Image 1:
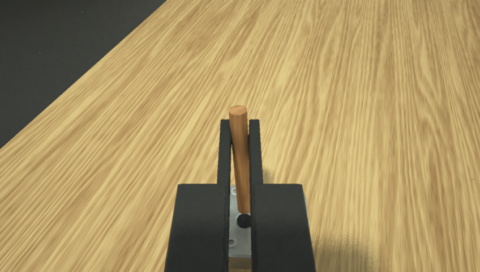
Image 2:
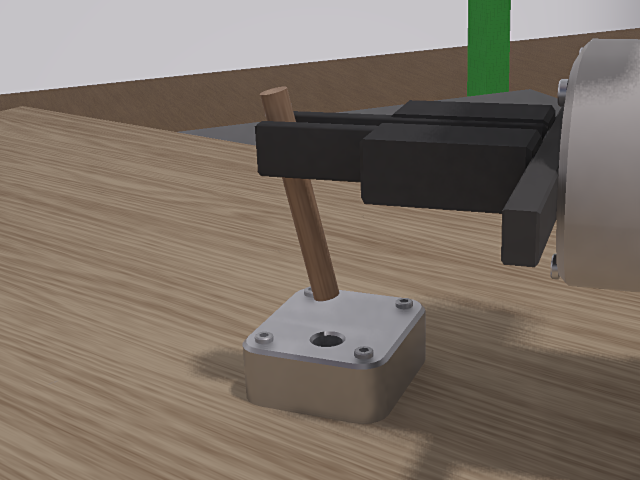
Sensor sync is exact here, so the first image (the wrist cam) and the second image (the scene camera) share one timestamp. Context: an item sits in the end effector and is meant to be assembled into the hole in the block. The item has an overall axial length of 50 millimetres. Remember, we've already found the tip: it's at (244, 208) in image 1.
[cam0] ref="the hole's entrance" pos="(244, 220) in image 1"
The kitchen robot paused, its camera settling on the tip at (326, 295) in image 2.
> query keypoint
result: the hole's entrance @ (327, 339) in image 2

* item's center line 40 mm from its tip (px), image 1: (239, 133)
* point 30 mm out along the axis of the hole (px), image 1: (245, 183)
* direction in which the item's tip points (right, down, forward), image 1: [0.06, 0.80, 0.60]
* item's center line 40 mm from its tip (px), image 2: (284, 132)
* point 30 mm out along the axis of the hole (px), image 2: (322, 219)
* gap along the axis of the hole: 11 mm
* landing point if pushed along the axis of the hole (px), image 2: (328, 339)
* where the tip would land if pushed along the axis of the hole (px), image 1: (244, 220)

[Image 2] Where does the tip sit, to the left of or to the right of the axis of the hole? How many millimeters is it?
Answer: 0 mm

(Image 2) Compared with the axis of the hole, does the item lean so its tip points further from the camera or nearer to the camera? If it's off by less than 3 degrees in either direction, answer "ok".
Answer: ok
